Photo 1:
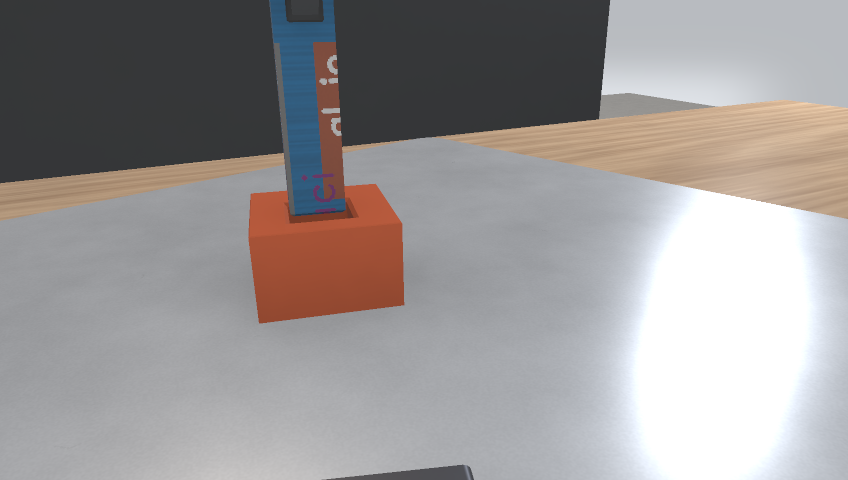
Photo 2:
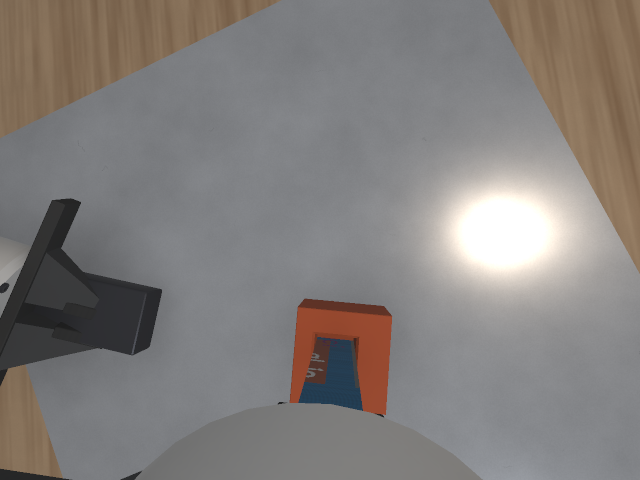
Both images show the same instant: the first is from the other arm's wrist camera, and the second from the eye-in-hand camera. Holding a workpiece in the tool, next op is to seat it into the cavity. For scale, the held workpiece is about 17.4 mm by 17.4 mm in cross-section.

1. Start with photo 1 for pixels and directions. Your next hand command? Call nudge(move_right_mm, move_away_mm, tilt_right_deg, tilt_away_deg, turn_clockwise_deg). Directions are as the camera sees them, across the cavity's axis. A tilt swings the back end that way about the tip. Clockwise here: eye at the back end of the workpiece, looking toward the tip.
nudge(1.0, 0.0, 0, 0, 0)

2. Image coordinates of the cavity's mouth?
x=319, y=209

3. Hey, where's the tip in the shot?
x=316, y=207

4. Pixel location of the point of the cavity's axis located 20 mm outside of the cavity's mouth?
x=315, y=150

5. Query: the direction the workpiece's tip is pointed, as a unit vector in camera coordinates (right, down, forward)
[0.01, 0.93, 0.36]

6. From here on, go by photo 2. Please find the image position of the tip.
x=334, y=356

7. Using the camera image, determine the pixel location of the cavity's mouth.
x=333, y=358

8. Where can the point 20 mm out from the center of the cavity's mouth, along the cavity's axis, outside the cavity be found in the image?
x=332, y=374

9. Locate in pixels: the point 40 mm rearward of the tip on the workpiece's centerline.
x=331, y=395

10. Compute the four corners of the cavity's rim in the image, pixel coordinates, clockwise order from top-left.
x=314, y=334, x=356, y=338, x=353, y=382, x=311, y=377

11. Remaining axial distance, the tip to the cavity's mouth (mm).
1.0 mm

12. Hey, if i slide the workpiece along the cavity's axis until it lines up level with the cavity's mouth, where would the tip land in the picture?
x=334, y=355

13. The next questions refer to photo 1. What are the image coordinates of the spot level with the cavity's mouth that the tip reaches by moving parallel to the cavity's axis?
x=316, y=210

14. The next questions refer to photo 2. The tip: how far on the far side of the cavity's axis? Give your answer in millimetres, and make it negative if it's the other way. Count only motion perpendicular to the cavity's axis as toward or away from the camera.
-1.0
